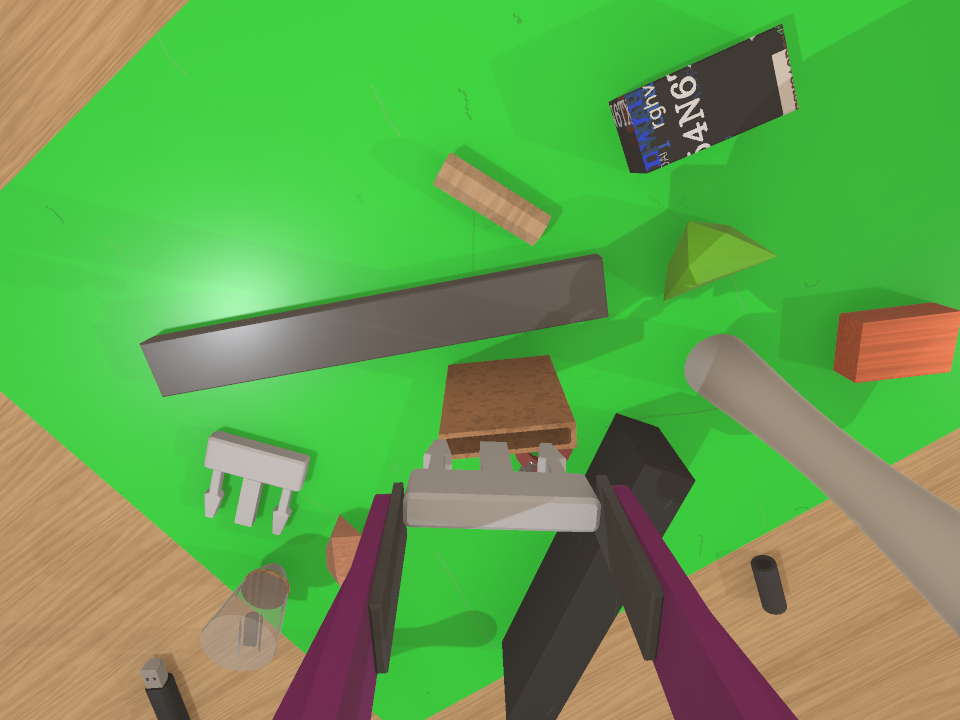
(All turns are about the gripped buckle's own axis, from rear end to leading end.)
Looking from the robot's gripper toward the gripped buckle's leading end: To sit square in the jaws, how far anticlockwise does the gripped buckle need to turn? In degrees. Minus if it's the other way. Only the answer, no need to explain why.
4
